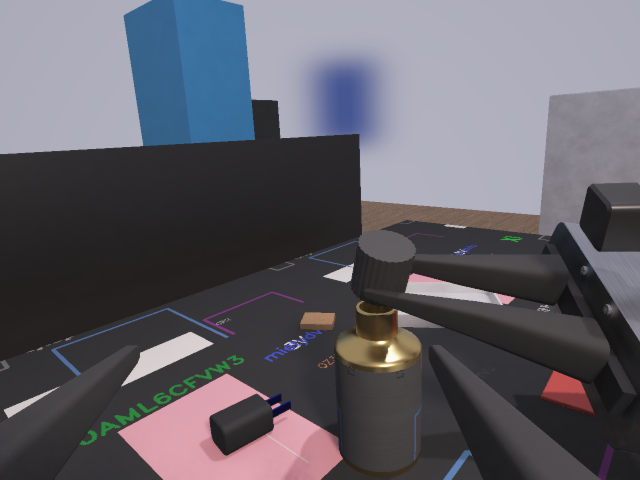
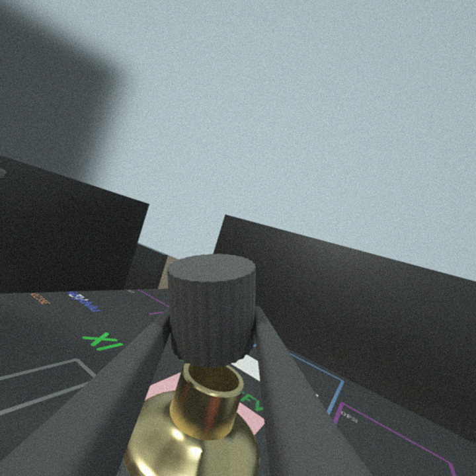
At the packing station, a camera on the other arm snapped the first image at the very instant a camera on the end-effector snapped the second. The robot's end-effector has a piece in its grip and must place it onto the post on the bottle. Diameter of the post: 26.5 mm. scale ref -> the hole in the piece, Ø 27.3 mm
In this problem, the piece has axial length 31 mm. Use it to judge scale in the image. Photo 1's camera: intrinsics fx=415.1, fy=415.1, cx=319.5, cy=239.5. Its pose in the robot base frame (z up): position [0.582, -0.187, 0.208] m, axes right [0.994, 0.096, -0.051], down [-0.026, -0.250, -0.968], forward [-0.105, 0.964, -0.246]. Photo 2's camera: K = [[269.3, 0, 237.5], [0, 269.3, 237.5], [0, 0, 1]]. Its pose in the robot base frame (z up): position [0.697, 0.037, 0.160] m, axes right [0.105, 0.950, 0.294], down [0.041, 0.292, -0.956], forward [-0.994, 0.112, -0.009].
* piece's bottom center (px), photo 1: (377, 287)
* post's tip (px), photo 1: (376, 306)
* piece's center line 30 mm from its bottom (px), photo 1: (386, 247)
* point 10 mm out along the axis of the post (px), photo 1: (376, 291)
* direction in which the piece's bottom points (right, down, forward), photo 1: [-0.09, 0.83, 0.55]
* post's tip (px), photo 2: (213, 374)
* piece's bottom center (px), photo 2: (213, 339)
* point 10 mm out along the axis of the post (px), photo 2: (221, 351)
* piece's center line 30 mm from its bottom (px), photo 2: (212, 269)
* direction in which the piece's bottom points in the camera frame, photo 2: [0.00, 0.98, 0.21]
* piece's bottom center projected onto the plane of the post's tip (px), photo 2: (203, 372)
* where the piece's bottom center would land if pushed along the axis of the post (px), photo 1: (377, 309)
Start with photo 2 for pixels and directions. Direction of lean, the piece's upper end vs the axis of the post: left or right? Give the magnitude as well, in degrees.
left, 16.1 deg
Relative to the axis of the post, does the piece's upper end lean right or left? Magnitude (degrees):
left, 16.1 deg
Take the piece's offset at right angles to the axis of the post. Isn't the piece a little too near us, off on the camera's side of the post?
Yes
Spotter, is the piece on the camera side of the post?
Yes
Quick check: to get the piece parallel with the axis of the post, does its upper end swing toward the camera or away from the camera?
away
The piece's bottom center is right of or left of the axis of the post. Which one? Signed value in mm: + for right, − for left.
-4.3
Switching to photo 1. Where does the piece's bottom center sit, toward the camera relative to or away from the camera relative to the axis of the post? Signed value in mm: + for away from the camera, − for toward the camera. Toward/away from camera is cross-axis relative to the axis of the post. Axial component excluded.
-4.4
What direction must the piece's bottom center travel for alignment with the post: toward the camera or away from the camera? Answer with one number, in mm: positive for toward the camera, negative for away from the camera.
-4.4
